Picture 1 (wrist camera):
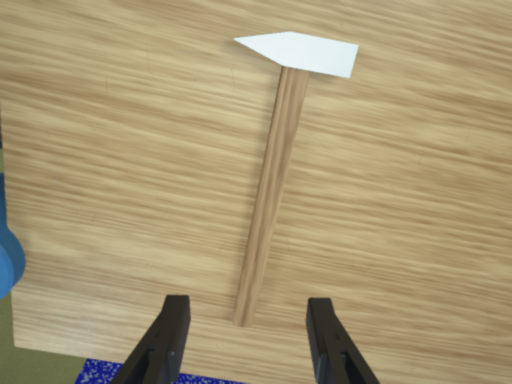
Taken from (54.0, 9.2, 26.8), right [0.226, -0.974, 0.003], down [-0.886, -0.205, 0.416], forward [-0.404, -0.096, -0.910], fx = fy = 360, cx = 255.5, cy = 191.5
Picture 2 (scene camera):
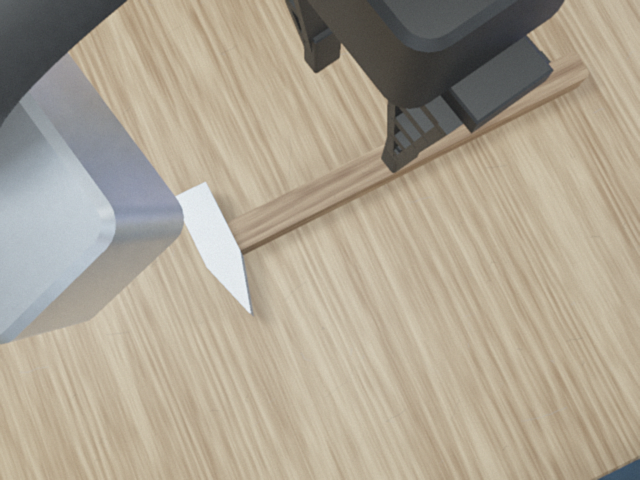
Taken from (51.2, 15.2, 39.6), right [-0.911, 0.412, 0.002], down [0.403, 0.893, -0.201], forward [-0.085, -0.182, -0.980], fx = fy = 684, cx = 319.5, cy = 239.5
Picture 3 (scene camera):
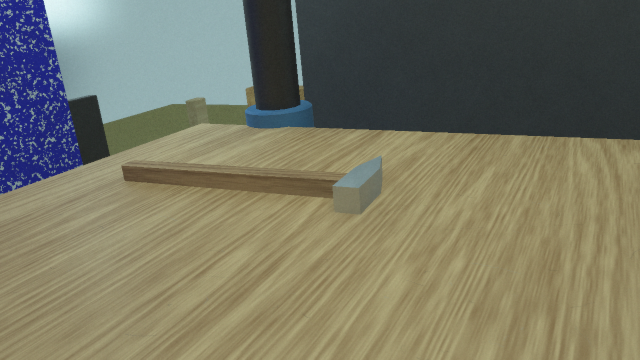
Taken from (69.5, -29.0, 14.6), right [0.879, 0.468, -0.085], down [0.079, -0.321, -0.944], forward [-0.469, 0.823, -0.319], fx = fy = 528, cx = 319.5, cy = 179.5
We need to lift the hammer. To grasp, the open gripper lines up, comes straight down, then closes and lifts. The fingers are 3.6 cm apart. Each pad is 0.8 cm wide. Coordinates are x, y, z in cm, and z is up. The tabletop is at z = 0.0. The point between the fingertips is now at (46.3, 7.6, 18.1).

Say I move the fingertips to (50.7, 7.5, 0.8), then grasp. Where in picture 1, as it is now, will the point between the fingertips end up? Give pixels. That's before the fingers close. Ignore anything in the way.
(267, 85)

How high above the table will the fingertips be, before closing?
0.8 cm

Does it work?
No

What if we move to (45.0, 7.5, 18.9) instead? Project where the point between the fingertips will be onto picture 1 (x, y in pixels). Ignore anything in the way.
(242, 358)

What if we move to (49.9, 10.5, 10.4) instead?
(207, 116)

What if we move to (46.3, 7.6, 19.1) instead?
(248, 333)

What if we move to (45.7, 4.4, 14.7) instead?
(321, 274)

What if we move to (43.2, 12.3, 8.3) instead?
(160, 215)
